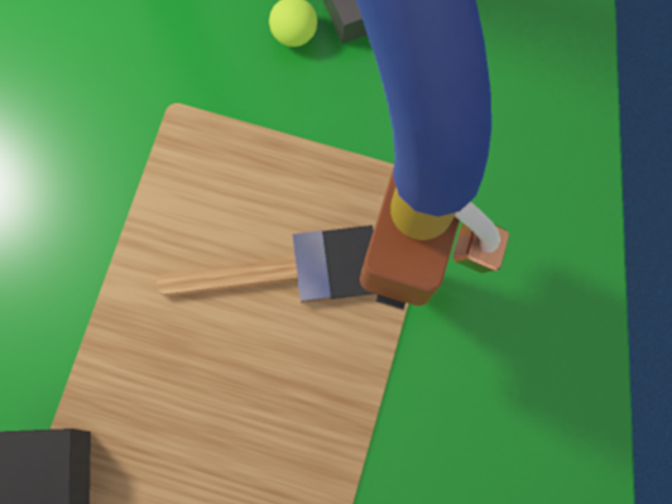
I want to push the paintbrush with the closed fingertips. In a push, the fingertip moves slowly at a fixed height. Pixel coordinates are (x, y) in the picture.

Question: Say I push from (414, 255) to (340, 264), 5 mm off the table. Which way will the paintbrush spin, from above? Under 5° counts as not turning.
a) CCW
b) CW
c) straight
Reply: c
